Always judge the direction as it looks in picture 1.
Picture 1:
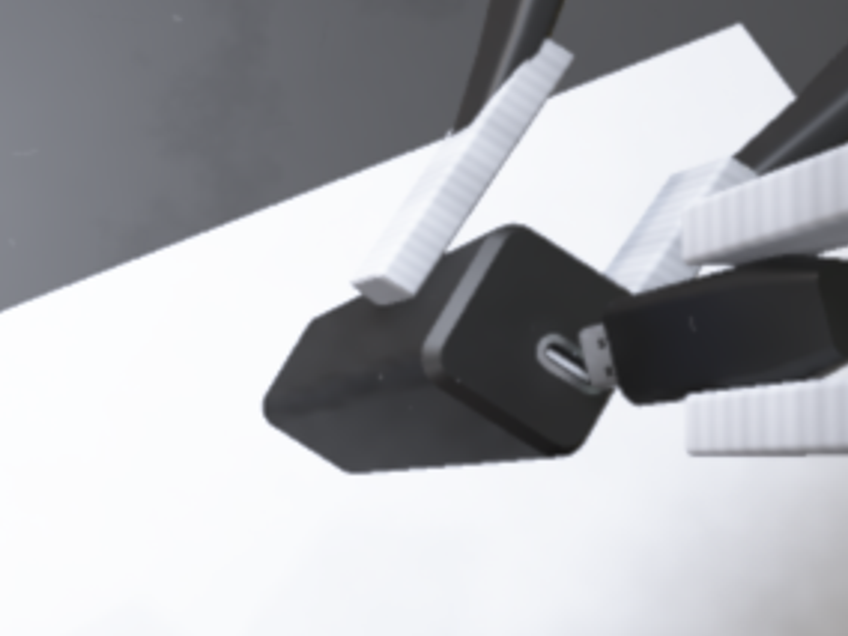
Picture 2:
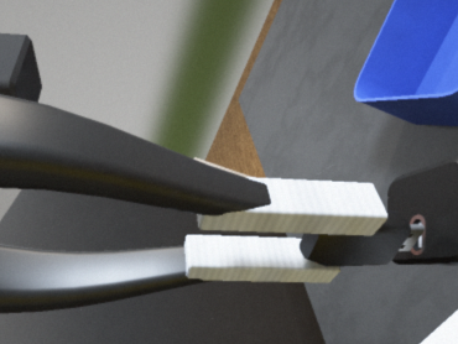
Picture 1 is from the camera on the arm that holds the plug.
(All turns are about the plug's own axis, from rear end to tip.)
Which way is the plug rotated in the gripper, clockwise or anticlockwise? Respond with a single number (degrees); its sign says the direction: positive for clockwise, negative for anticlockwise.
-13
